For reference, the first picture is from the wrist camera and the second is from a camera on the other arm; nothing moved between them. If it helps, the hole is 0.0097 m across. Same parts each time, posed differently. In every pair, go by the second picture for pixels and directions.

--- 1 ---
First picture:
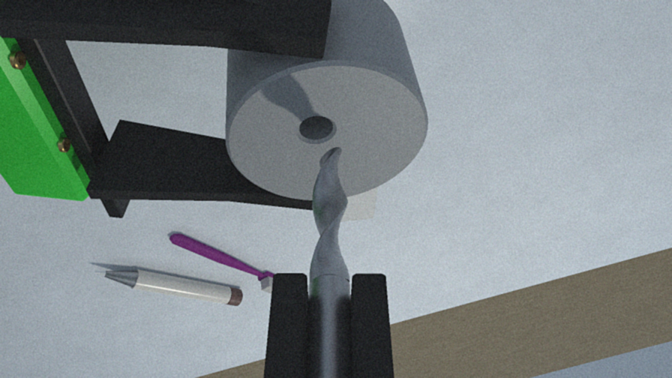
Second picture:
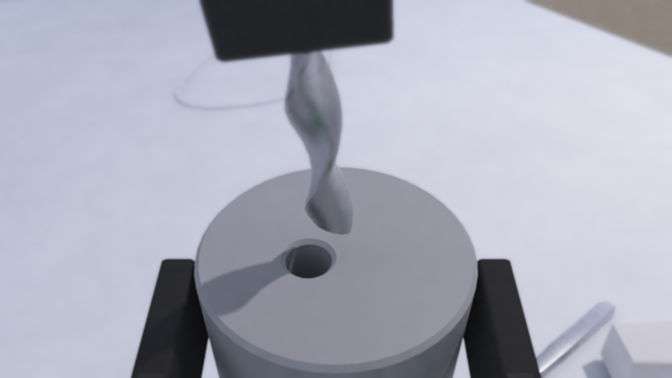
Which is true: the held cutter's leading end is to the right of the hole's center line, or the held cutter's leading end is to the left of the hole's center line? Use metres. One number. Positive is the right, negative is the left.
+0.0048

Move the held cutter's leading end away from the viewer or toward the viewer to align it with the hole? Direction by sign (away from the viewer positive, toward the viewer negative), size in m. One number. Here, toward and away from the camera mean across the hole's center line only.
-0.0034
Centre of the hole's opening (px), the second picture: (308, 257)

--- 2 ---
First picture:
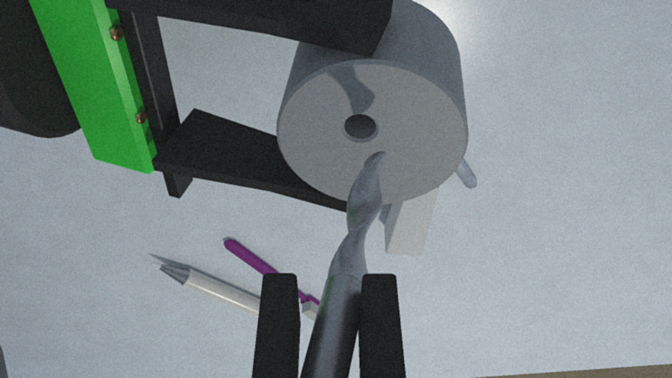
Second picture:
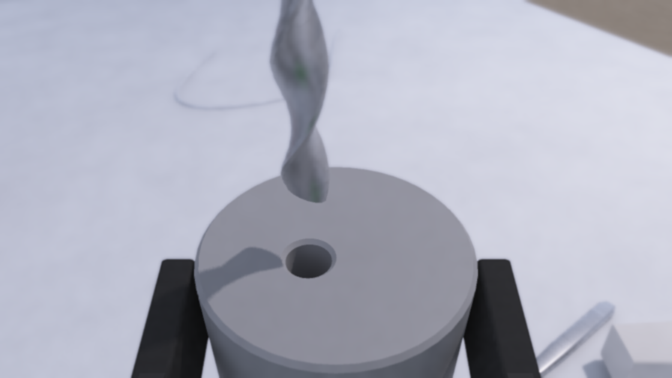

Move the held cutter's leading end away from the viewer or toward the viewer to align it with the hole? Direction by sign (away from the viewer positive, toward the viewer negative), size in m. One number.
-0.0053
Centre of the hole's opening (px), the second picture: (308, 257)
